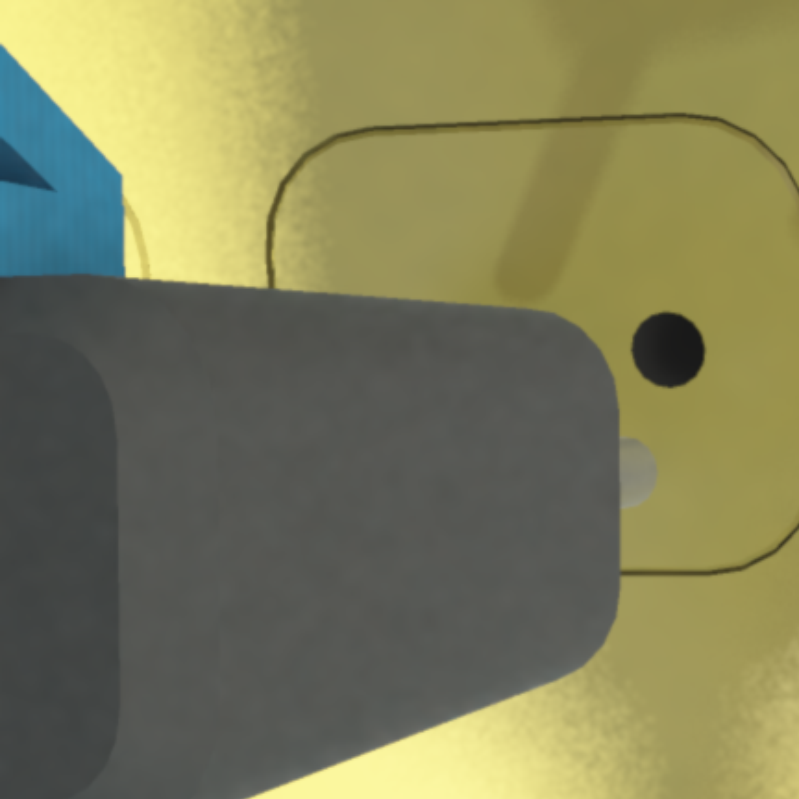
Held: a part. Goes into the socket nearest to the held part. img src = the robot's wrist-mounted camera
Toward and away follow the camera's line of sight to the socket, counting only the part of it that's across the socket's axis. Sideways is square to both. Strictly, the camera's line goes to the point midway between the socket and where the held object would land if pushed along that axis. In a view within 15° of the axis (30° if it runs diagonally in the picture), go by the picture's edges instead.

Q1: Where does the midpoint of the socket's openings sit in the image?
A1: (538, 352)
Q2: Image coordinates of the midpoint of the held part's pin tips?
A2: (493, 469)
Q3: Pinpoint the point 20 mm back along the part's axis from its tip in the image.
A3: (281, 493)
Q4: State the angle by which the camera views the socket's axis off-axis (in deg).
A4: 23.0
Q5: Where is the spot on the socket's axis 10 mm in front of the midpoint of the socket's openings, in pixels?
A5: (478, 371)
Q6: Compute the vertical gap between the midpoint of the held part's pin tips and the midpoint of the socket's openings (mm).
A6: 11
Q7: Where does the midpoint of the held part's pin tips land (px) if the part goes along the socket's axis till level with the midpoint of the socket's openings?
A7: (558, 439)
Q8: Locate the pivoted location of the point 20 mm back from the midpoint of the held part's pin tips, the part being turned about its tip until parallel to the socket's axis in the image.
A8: (332, 546)
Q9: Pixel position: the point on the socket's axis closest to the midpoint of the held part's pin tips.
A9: (470, 373)
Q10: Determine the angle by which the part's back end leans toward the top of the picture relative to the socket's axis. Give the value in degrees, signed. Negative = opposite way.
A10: +9.9
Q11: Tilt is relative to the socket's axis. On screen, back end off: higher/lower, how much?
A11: Higher, 9.9°
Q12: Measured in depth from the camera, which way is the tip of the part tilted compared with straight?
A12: Toward the camera
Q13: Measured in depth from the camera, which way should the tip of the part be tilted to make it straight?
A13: Away from the camera
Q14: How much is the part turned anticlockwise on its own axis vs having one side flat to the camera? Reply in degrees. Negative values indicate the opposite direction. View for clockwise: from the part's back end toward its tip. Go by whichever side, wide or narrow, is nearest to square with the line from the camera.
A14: -6.3
